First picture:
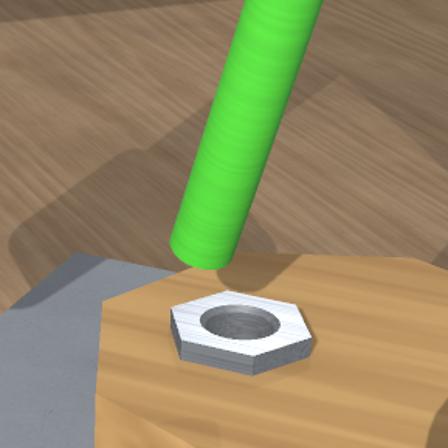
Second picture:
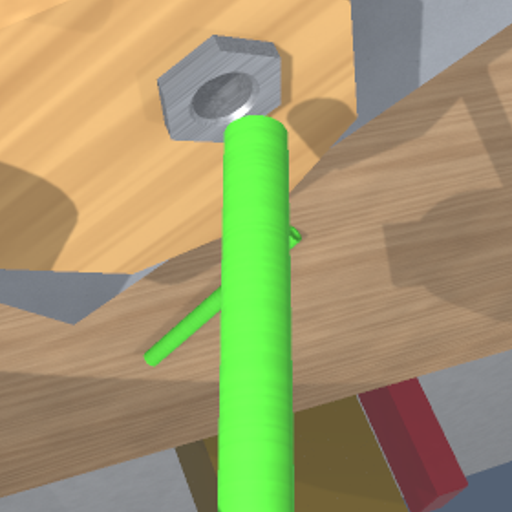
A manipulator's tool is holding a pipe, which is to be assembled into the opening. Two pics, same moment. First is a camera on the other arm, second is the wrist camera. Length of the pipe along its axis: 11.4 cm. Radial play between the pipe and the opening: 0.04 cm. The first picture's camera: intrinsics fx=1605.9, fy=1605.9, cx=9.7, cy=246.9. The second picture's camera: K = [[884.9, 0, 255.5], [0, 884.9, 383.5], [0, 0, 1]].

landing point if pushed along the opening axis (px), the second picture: (223, 65)
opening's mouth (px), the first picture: (239, 321)
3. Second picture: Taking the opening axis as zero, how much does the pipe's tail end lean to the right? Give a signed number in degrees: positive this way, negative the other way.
-19.8
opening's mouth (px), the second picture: (224, 100)
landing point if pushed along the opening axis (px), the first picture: (197, 334)
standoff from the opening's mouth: 13 mm
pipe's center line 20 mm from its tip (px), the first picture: (239, 135)
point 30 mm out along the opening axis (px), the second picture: (296, 260)
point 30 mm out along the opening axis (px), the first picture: (252, 125)
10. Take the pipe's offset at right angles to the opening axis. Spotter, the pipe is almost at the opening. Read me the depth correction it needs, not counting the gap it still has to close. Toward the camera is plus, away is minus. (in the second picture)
-7 mm
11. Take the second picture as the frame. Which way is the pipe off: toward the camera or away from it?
Toward the camera, 7 mm.
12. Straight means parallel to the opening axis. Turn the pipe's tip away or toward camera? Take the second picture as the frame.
toward
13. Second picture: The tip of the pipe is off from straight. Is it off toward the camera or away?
away
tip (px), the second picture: (256, 136)
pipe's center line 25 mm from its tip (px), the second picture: (256, 293)
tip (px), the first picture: (201, 247)
